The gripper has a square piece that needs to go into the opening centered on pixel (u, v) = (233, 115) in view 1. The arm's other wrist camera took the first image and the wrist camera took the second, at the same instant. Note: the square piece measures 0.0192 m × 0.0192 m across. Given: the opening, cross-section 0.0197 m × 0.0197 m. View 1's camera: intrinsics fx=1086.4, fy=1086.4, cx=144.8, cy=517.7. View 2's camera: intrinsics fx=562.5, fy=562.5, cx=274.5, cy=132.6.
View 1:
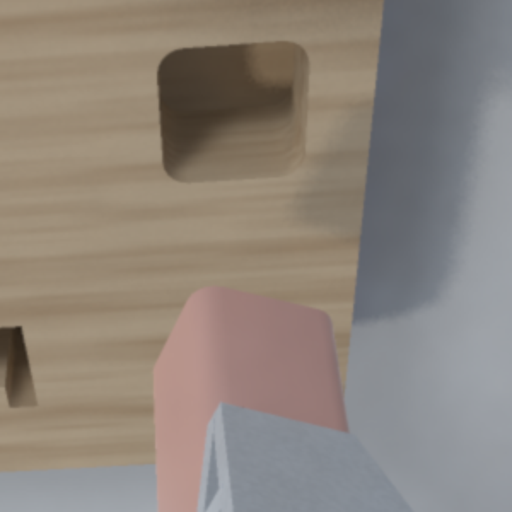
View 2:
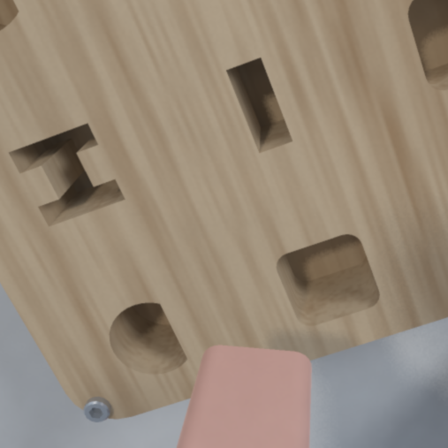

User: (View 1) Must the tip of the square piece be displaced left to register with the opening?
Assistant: no

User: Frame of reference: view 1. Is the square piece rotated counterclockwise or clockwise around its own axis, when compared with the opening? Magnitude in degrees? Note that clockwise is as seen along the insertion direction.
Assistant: 22 degrees clockwise

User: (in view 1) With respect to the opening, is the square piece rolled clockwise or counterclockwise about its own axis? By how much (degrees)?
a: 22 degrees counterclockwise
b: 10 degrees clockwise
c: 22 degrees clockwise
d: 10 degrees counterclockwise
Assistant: c

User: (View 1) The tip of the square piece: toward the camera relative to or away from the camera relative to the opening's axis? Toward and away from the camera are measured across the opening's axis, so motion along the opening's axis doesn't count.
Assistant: away

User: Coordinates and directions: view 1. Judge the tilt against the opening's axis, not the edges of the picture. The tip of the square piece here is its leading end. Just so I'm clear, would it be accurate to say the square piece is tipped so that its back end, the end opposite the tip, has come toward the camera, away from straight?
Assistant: No

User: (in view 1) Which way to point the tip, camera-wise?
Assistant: Away from the camera.
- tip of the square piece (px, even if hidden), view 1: (240, 345)
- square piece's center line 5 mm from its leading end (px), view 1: (242, 374)
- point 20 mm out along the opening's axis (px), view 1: (243, 204)
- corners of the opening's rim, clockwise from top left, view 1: (155, 50), (311, 38), (304, 175), (163, 184)
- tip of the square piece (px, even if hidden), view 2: (256, 389)
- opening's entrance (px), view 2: (328, 281)
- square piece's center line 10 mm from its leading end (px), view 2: (249, 435)
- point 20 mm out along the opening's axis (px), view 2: (339, 339)
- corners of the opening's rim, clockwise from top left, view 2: (271, 258), (357, 229), (383, 303), (301, 329)
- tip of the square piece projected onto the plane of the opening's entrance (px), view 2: (259, 300)
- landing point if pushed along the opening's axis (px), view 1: (228, 218)

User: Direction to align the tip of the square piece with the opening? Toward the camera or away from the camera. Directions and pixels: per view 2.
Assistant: toward
